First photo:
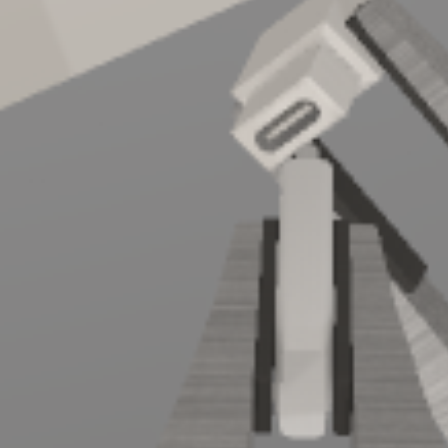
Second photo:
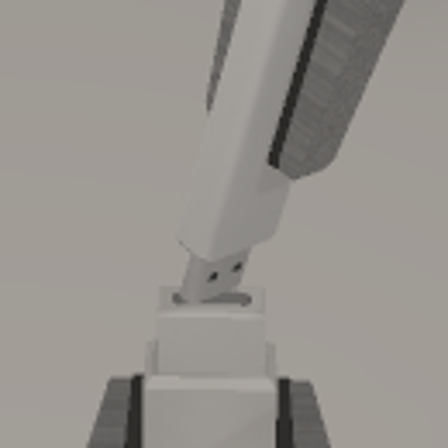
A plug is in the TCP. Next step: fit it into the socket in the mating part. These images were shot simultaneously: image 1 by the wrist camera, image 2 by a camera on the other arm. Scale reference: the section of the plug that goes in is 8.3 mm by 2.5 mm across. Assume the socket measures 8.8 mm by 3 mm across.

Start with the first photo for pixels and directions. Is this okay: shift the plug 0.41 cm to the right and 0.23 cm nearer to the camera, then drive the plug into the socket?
No. That move goes the wrong way. Tilt the plug's back end 9° to the left and 10° further from the camera, pivoting on its leading end. Twist it 45° clockwise, as seen from its back end. Shift the plug 0.41 cm to the left and 0.23 cm nearer to the camera. Then guide it straight in.
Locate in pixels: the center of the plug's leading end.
(307, 177)
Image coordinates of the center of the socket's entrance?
(287, 126)
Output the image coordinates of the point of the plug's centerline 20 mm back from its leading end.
(305, 268)
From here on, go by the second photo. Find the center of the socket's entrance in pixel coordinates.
(211, 299)
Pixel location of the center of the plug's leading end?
(209, 289)
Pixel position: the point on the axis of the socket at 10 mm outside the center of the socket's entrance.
(213, 221)
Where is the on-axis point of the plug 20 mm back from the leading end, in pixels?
(256, 135)
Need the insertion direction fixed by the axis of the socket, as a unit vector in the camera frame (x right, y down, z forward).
[0.00, 0.87, 0.49]
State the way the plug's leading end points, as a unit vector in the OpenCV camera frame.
[-0.22, 0.81, 0.54]
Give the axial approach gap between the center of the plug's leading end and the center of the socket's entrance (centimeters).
0.42 cm
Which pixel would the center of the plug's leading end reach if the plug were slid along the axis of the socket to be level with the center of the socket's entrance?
(209, 322)
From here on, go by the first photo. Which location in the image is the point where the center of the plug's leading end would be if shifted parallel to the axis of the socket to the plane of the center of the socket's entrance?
(315, 157)
